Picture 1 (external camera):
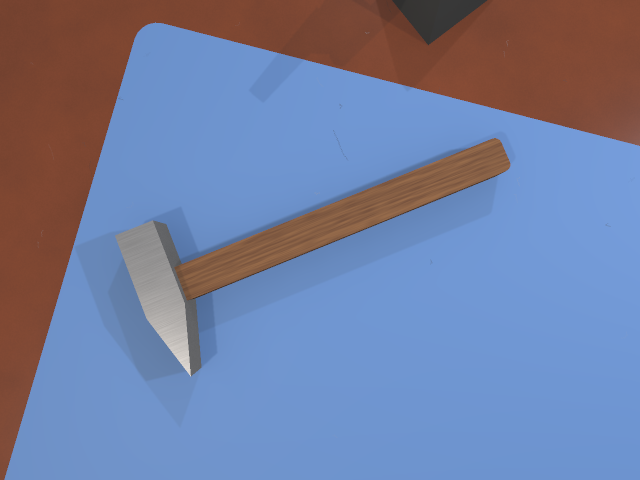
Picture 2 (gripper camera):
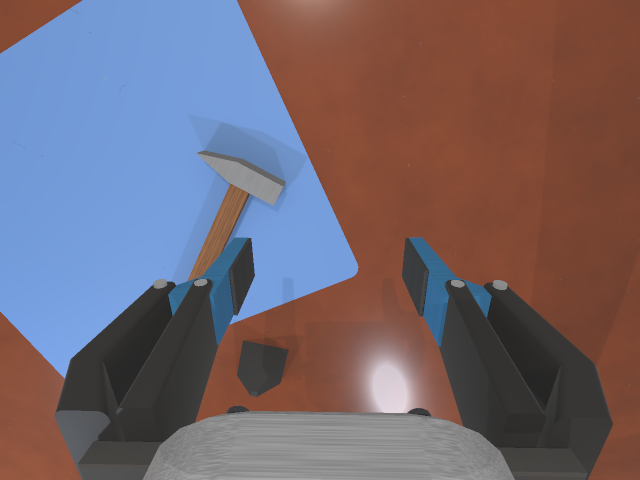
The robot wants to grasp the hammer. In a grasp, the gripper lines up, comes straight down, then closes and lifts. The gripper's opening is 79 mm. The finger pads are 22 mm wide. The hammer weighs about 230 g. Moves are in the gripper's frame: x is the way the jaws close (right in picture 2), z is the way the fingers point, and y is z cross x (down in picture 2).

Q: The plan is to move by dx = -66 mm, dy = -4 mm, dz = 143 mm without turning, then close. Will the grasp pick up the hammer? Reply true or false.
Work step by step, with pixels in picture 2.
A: Open fingertips: (215, 188) and (299, 188)
Their height above the table: 9 mm
Way in: clear.
The fingers overlap it by 11 mm from their tips.
Width at the pads: 57 mm
Once gripped, the pads press on it about 10° from head-on.
Weight: about 230 g
Center of mass: (242, 189), 11 mm horizontally from the middle of where it's gripped
The pads can hold that.
Answer: true
